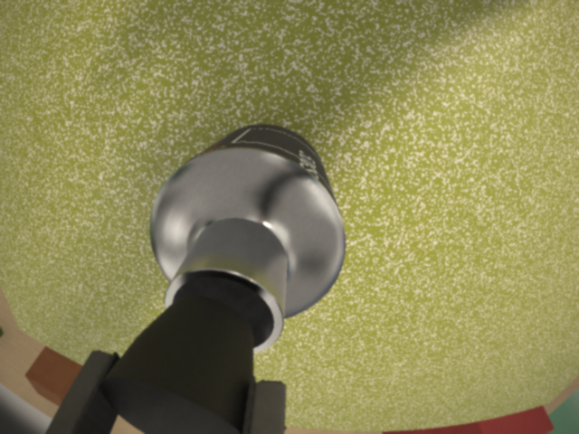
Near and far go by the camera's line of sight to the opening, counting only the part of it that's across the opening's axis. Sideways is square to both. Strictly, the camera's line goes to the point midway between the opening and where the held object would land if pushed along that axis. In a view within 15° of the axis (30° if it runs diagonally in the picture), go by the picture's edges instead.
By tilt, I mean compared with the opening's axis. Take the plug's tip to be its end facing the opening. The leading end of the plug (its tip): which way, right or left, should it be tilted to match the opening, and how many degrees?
Left, 4°

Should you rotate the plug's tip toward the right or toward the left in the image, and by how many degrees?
Toward the left, 4°

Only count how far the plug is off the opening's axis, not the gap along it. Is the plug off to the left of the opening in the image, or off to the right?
It's off to the left.
